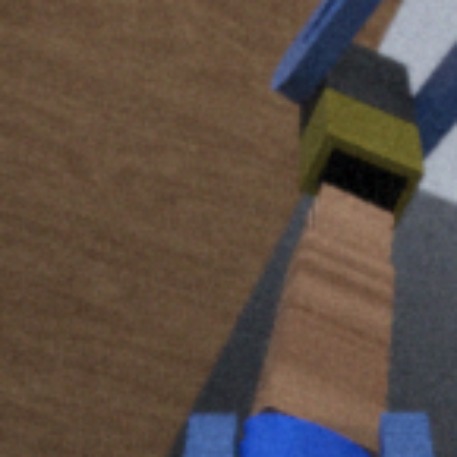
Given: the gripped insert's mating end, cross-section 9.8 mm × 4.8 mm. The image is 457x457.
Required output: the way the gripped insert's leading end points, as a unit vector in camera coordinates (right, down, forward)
[0.09, -0.50, 0.86]

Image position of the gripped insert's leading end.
(350, 213)

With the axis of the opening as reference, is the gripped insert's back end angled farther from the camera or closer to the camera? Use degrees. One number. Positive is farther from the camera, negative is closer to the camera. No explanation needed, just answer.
-3

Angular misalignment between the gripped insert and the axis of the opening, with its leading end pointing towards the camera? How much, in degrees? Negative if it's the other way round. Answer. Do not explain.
-3

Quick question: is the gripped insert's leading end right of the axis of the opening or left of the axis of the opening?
left

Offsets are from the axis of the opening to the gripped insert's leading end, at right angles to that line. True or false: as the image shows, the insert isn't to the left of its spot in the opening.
False

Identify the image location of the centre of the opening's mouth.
(361, 182)

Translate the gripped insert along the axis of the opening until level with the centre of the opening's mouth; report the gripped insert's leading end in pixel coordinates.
(348, 178)

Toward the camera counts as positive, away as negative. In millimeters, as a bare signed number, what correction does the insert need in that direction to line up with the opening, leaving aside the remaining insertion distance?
-0.8

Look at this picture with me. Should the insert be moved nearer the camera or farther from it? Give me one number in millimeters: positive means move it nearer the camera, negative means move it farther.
-0.8 mm

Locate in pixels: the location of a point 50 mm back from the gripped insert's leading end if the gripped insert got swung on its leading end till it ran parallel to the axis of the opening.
(366, 450)

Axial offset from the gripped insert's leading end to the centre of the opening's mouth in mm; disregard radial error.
10.3 mm

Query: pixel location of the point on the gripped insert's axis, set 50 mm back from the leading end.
(315, 433)
